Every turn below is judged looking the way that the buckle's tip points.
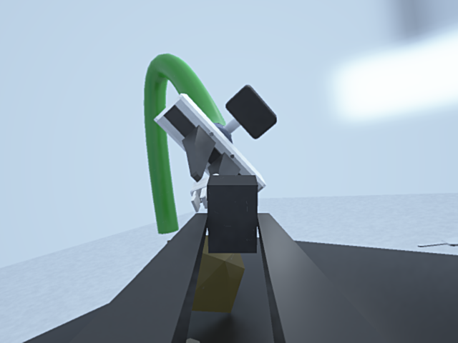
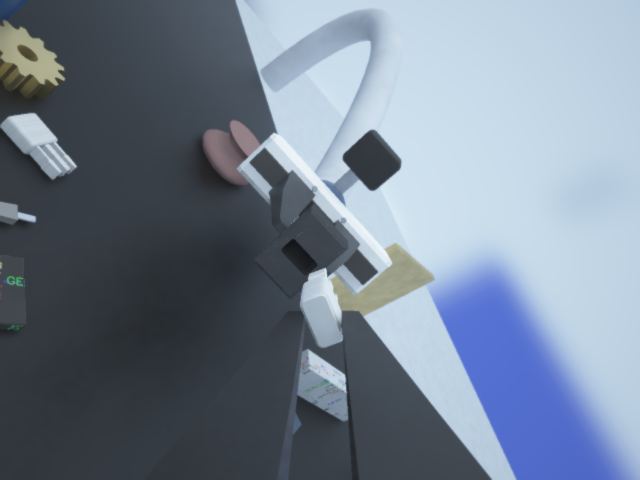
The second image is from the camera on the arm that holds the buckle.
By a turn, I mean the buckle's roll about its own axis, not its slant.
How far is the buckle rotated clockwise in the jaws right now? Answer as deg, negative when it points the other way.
-21.5
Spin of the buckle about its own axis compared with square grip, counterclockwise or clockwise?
Counterclockwise
